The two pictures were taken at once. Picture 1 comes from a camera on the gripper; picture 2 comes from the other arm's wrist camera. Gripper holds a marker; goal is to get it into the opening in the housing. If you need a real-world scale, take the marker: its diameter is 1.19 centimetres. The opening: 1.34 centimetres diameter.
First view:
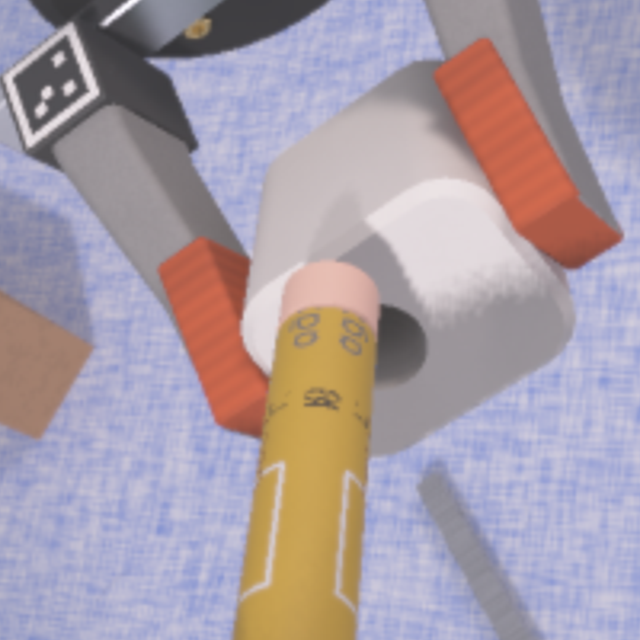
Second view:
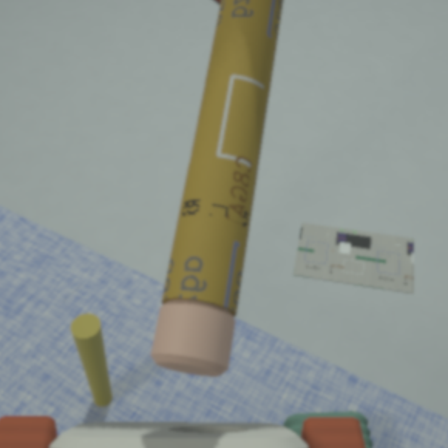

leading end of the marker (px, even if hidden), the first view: x=331, y=293
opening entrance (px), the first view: x=377, y=347
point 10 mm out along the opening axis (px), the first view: x=378, y=388
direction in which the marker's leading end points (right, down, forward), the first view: [0.07, -0.65, 0.76]
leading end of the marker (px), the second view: x=188, y=369
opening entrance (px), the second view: x=208, y=429
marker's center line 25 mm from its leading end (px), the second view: x=215, y=214
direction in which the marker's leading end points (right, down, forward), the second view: [-0.17, 0.89, -0.42]
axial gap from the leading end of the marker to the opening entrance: 9.5 mm
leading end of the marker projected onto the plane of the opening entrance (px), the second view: x=187, y=438
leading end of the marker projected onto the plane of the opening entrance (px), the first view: x=332, y=257

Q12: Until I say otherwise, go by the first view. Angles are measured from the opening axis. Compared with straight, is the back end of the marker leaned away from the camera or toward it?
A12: Away from the camera

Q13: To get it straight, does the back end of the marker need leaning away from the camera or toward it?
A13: Toward the camera

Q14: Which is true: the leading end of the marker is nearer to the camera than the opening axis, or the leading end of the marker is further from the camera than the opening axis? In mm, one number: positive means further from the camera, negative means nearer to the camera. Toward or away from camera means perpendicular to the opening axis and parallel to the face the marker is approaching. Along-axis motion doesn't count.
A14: -13.5

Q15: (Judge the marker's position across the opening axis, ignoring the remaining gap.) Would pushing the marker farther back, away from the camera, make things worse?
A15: No

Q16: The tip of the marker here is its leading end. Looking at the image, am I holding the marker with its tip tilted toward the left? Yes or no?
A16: No

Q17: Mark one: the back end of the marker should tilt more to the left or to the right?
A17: right

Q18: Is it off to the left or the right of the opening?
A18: left

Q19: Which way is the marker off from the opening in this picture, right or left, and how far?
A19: Left, 5.9 mm

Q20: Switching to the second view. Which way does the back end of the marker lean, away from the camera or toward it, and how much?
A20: Away from the camera, 8 degrees.

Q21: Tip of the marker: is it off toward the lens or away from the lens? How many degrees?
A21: Toward the lens, 8°

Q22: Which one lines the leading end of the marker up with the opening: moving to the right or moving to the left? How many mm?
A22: 3.3 mm right
